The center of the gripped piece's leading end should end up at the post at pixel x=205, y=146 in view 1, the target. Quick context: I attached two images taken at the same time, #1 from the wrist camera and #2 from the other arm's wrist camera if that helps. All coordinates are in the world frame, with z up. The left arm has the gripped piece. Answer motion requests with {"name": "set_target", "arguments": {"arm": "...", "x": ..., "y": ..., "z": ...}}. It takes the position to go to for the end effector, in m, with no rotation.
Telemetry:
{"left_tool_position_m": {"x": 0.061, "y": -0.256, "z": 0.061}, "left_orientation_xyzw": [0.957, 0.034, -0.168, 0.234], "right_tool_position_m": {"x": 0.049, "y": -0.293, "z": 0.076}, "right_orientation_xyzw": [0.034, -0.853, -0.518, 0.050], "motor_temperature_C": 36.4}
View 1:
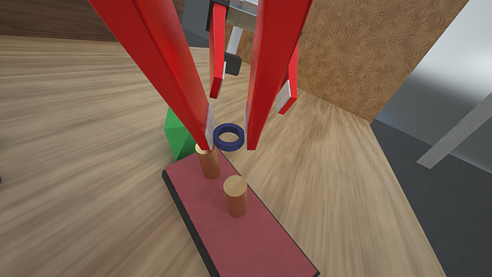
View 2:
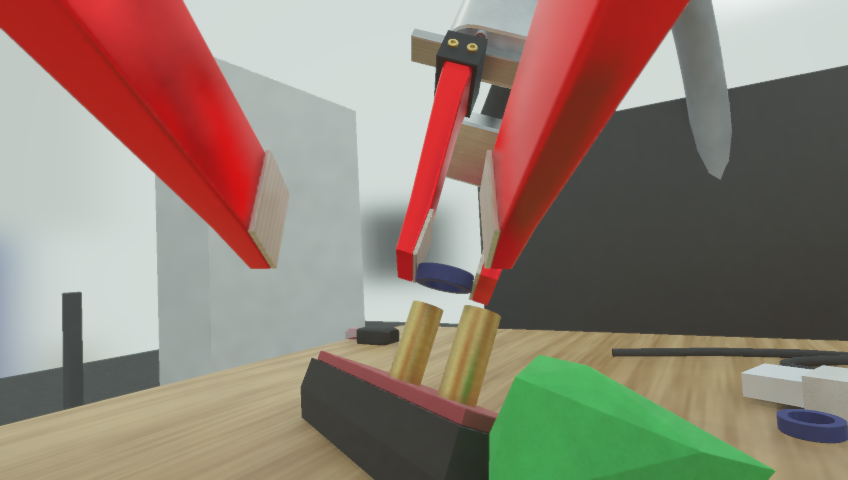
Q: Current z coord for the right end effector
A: 0.076
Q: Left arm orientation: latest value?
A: [0.957, 0.034, -0.168, 0.234]
